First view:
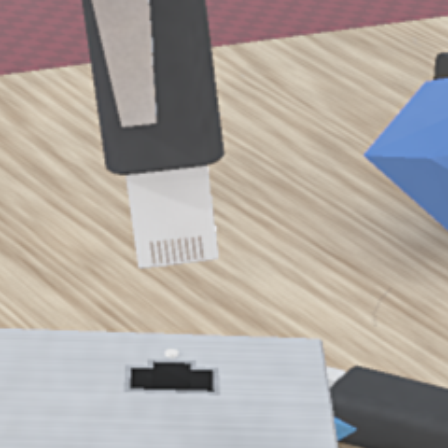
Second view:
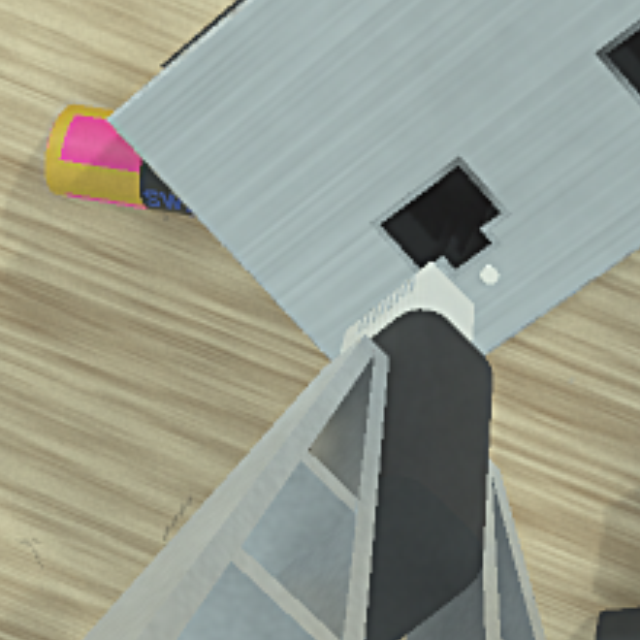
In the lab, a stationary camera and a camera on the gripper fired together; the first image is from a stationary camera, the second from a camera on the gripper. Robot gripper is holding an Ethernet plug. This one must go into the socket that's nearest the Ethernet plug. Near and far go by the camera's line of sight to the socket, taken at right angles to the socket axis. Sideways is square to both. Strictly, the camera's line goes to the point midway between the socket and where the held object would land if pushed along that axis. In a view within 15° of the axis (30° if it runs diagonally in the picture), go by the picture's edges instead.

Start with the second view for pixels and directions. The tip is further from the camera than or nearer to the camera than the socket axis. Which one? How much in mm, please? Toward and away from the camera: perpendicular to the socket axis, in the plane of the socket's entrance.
1.1 mm further
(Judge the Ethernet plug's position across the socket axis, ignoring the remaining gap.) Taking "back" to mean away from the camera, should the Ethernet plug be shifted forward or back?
forward
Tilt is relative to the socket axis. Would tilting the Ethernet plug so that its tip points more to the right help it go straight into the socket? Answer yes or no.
yes
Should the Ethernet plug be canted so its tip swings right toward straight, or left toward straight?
Right
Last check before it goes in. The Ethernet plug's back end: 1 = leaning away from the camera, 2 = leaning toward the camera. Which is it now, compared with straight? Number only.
2
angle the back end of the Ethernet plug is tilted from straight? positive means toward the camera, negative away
+7°
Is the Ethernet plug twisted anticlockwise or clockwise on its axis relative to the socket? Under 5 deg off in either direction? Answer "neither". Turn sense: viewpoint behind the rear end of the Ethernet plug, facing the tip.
neither
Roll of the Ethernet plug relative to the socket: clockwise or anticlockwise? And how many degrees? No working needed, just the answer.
0 deg
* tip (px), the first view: x=178, y=257
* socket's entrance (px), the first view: x=172, y=379
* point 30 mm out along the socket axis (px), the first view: x=180, y=192
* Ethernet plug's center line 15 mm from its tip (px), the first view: x=165, y=159
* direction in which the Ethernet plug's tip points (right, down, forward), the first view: [0.08, 0.93, 0.37]
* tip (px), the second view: x=410, y=317
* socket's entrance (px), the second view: x=440, y=218
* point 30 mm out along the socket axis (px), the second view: x=368, y=357
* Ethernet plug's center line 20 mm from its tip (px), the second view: x=393, y=418
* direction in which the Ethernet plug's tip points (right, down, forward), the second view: [-0.03, -0.26, 0.97]
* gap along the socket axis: 19.0 mm
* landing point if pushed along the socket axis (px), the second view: x=451, y=233
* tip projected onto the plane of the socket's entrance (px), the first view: x=173, y=373
